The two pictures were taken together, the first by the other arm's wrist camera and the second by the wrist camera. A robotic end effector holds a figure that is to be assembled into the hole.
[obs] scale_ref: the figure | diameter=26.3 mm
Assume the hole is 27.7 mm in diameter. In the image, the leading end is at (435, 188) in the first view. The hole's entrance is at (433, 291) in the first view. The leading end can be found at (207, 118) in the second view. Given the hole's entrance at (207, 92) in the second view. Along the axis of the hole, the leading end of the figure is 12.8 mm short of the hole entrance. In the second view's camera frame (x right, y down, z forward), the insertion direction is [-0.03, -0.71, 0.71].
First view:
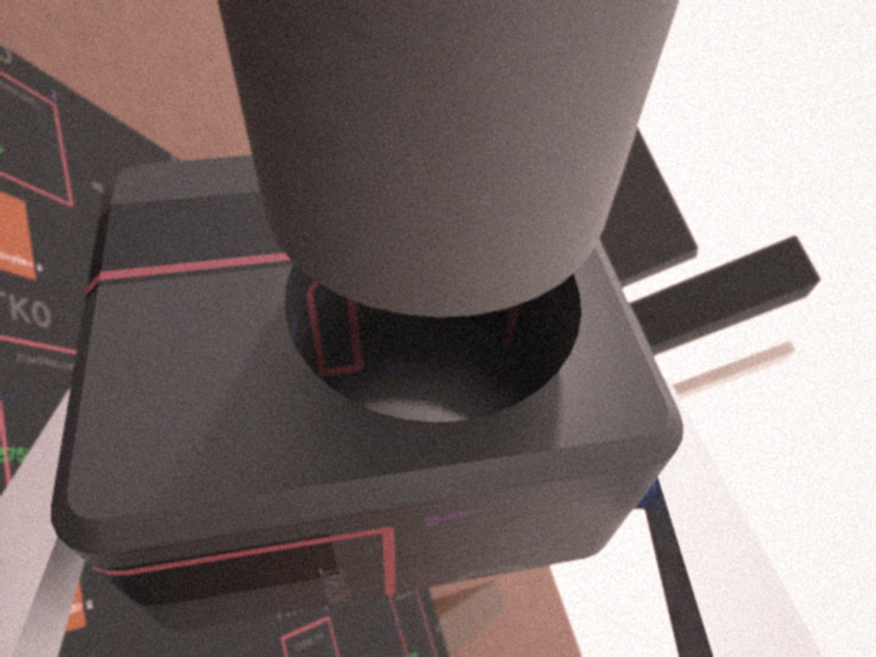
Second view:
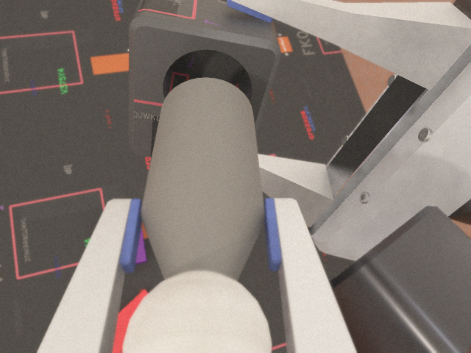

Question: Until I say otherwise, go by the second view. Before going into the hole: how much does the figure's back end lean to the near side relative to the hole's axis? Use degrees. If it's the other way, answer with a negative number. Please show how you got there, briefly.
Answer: Leading end at (207, 118)
50 mm back along its center line: (201, 276)
If it were straight, that would be at (201, 276)
The difference has a component of 0.4 px to the far side
At about 2.71 px/mm, that's 0.4 / 2.71 = 0.1 mm
Its back end leans asin(0.1 / 50) = 0° that way
Answer: 0
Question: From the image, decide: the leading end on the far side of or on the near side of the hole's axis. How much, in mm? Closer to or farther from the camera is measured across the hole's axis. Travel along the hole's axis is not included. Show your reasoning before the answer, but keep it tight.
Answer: The second view: leading end at (207, 118), hole at (207, 92)
The first view: leading end at (435, 188), hole at (433, 291)
Let g be the gap along the axis, d the offset away from the second view's camera, and s the offset to the right in the second view
s ≈ 0.2 mm
In the second view it looks 7.2 mm out along the axis: 0.53 g + 0.85 d = 7.2
In the first view it looks 8.0 mm out along the axis: 0.65 g - 0.27 d - 0.71 s = 8.0
Solving: g = 12.7 mm, d = 0.5 mm
Answer: 0.5 mm to the far side
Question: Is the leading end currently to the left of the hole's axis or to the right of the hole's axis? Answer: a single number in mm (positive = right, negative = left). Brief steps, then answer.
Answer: Leading end at (207, 118), hole at (207, 92)
Gap along the axis ≈ 12.8 mm
Pushed straight in, it lands at (208, 93)
Its miss has a component of 0.5 px right
Scale that way ≈ 3.22 px/mm
Offset = 0.5 / 3.22 = 0.2 mm
Answer: 0.2
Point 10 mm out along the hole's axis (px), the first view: (439, 212)
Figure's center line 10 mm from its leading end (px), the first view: (441, 70)
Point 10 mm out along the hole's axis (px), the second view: (207, 110)
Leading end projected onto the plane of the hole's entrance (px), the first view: (429, 293)
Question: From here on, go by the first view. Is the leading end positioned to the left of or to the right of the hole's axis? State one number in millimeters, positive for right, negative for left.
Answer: -0.4
